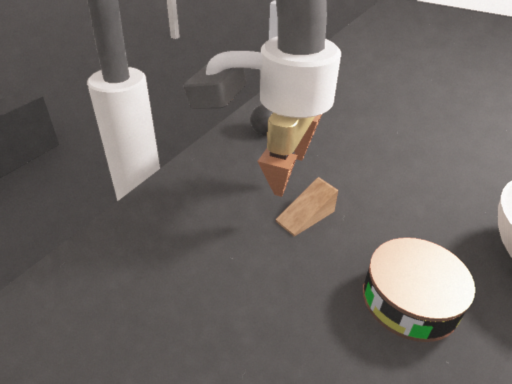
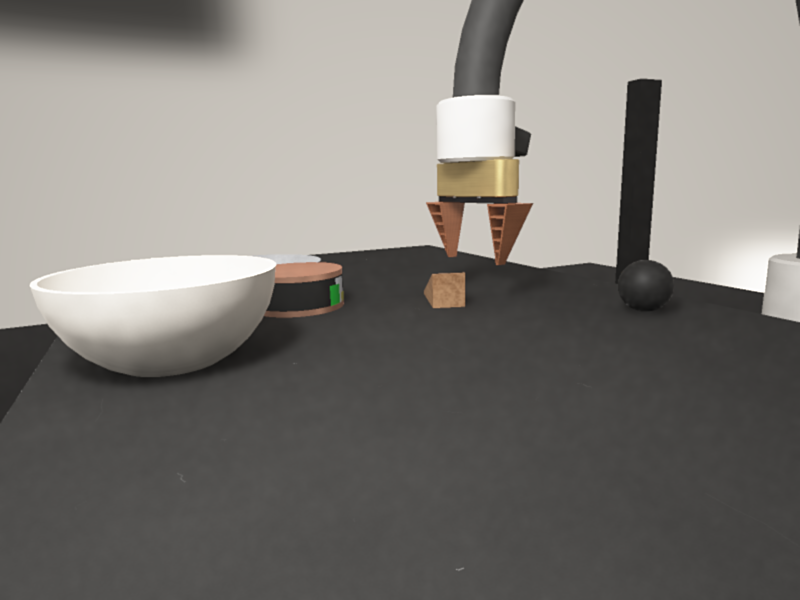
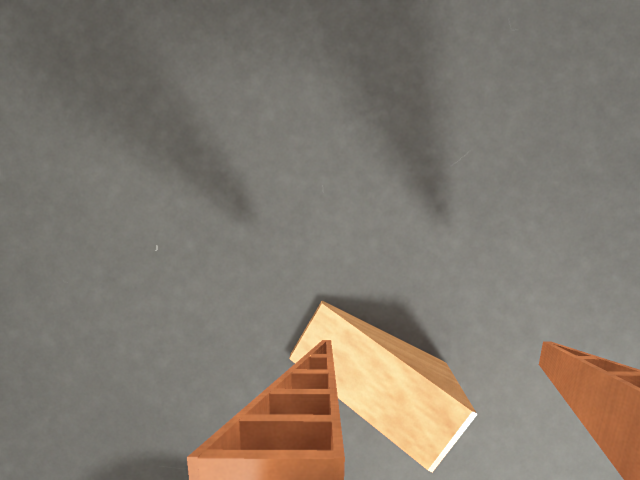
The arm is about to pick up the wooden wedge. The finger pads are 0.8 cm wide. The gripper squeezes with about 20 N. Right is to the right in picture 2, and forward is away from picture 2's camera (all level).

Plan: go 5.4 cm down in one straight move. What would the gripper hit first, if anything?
The wooden wedge
